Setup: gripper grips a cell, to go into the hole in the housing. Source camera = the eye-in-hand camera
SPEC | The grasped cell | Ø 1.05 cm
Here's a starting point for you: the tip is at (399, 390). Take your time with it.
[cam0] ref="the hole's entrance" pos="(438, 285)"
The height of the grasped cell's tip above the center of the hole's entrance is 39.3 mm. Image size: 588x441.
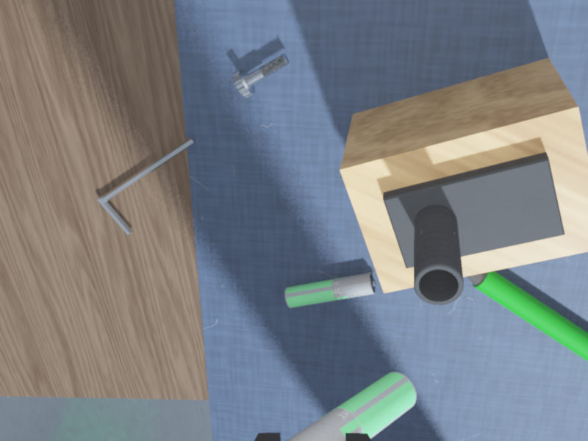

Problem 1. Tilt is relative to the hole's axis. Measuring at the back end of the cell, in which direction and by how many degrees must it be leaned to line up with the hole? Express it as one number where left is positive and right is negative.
-30°

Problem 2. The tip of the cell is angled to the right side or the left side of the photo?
It is angled to the right side.

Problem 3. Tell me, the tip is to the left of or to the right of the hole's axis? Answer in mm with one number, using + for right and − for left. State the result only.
-11.1

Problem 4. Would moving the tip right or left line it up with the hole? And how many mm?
Right, 11.1 mm

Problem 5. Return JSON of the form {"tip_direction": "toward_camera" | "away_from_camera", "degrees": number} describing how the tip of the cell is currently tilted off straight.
{"tip_direction": "away_from_camera", "degrees": 17}

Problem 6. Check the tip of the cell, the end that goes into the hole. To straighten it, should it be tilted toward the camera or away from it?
Toward the camera

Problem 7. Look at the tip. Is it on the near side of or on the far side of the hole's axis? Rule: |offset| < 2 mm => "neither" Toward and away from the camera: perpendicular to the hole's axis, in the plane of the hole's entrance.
Far side

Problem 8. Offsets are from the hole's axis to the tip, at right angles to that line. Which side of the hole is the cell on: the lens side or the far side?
the far side
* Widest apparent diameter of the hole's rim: 40 px
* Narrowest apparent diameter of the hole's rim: 32 px
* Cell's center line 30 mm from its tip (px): (332, 438)
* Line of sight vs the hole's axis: 34°
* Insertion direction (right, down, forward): [0.15, -0.48, 0.87]
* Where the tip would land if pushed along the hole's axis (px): (402, 302)
